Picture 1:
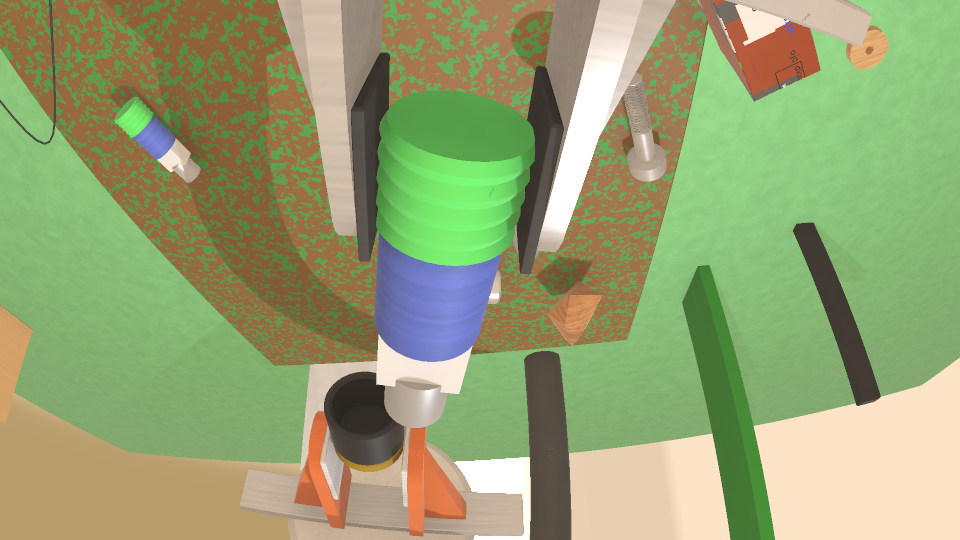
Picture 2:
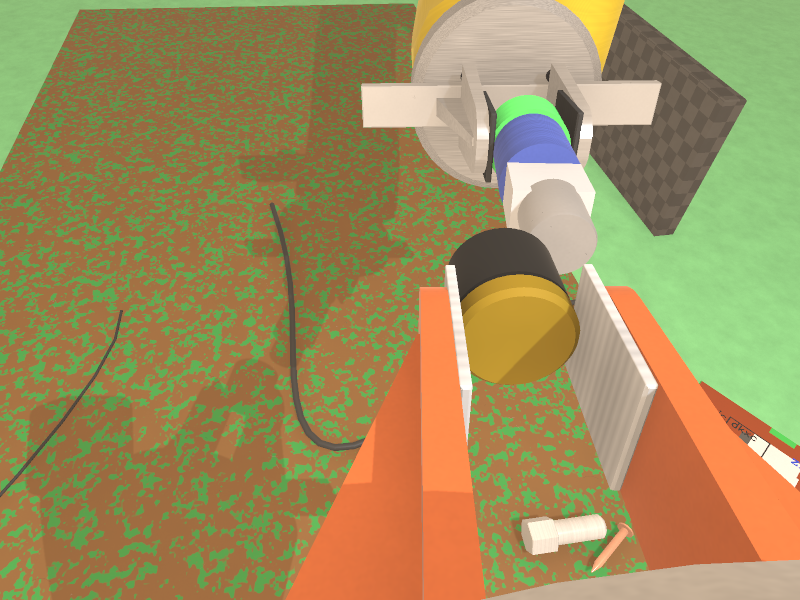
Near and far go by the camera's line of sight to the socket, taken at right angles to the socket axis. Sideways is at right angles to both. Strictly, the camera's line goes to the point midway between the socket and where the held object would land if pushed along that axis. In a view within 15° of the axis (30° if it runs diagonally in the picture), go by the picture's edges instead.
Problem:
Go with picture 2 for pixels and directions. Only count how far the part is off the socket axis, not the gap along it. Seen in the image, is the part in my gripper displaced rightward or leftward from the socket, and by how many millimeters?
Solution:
Rightward, 15.0 mm

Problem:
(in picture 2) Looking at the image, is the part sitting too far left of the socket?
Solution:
No

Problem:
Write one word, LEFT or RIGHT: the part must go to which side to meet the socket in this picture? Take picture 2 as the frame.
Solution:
LEFT

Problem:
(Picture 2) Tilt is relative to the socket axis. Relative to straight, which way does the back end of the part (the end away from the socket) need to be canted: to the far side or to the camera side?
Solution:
Camera side

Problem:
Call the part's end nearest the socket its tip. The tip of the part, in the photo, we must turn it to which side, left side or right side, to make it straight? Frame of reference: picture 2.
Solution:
right
